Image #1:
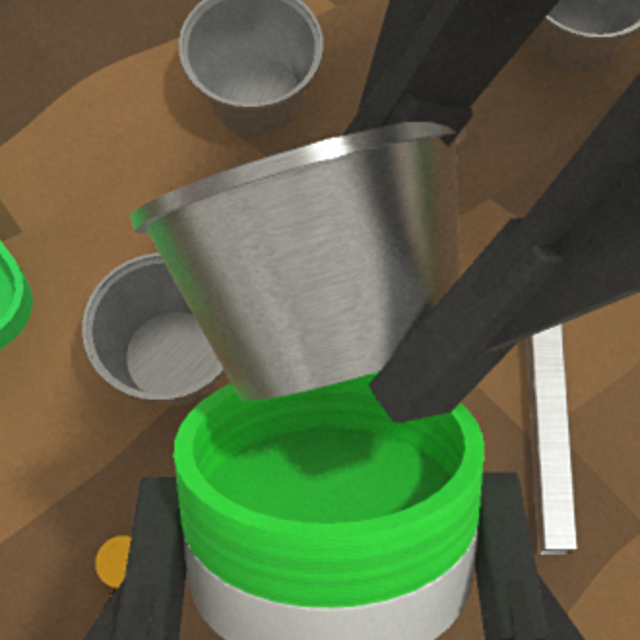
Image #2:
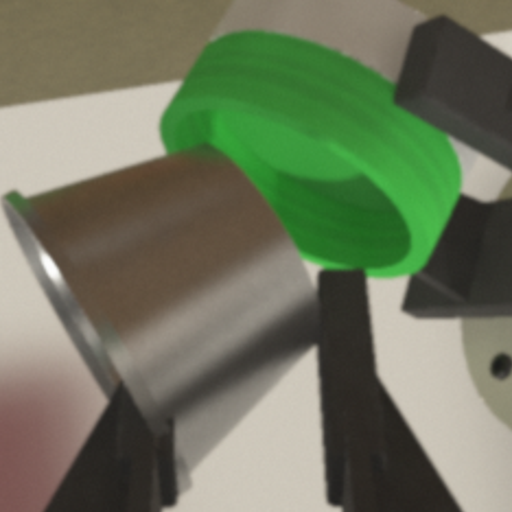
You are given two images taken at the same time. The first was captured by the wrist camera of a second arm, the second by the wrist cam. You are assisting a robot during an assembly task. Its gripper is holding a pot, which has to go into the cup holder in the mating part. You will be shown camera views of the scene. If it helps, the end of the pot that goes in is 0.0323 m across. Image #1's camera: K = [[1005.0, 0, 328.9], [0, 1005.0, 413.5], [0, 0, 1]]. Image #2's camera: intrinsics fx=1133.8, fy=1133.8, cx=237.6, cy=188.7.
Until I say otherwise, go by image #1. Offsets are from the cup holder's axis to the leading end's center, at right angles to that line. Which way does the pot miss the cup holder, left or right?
right
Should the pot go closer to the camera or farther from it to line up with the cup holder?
Closer
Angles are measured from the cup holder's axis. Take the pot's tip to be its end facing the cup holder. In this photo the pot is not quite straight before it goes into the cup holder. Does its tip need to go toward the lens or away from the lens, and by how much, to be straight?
Away from the lens, 25°
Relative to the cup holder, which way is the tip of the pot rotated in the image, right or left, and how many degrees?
Right, 15 degrees
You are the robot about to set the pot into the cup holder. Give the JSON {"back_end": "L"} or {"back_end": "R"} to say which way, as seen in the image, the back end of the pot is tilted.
{"back_end": "L"}
